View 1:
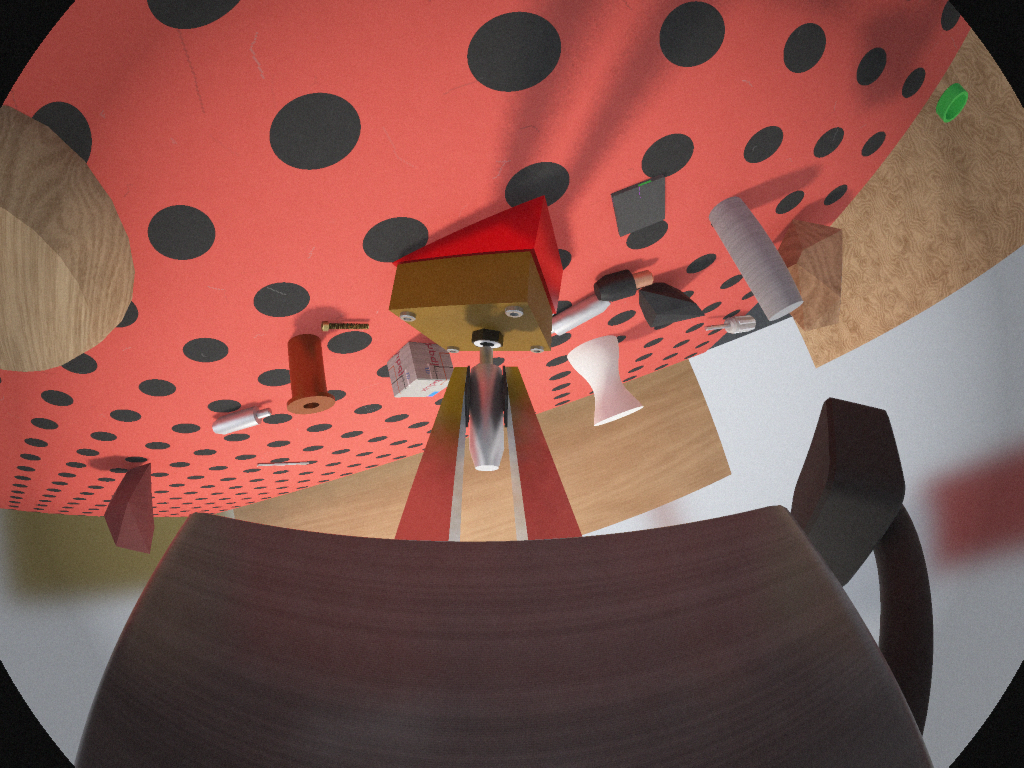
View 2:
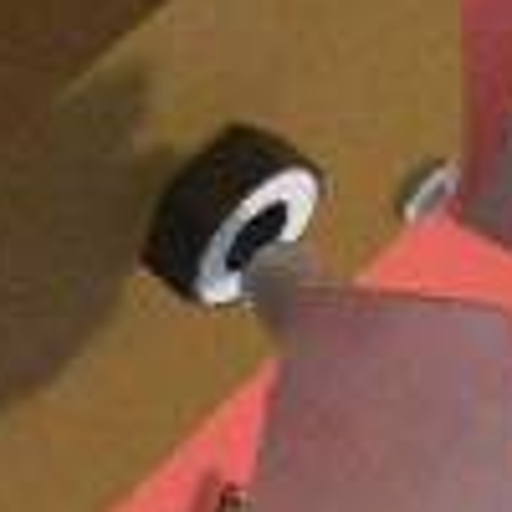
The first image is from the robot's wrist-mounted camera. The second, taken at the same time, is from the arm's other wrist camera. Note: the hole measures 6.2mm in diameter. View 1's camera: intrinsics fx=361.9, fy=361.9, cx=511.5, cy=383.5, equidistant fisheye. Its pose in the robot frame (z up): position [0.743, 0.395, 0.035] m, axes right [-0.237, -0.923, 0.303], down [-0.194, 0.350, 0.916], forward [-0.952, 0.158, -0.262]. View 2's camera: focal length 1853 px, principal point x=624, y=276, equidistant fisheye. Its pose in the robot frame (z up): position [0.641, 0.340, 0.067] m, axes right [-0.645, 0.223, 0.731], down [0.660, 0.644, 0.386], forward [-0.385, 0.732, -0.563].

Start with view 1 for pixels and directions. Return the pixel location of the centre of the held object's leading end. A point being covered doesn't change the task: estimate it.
x=486, y=348
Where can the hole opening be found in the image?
x=487, y=344
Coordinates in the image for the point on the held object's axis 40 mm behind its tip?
x=486, y=442
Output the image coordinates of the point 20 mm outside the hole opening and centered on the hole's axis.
x=483, y=392
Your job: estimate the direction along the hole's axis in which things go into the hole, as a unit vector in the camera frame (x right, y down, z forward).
[0.07, -0.98, 0.18]
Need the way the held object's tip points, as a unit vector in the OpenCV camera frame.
[-0.04, -0.88, 0.47]
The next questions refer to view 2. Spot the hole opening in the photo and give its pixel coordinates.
x=257, y=237
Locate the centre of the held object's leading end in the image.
x=268, y=262
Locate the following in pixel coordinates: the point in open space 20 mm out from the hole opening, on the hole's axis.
x=477, y=424
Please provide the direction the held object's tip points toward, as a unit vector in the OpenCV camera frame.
[-0.56, -0.67, 0.48]
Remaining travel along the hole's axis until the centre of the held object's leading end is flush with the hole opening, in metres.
0.0019 m
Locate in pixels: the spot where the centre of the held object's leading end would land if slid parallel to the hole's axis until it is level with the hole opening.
x=248, y=245
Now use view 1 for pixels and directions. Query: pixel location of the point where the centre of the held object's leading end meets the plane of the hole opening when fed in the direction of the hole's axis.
x=486, y=343
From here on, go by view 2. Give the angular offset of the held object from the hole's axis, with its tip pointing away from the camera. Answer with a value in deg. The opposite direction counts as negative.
14
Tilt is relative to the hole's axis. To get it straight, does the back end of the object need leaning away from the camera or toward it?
Away from the camera
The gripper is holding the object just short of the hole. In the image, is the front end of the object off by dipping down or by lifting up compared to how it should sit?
up
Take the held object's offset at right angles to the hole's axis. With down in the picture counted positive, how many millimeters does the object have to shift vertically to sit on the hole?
-0.8 mm
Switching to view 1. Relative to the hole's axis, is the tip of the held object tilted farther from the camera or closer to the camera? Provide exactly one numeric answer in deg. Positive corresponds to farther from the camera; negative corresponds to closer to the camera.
18
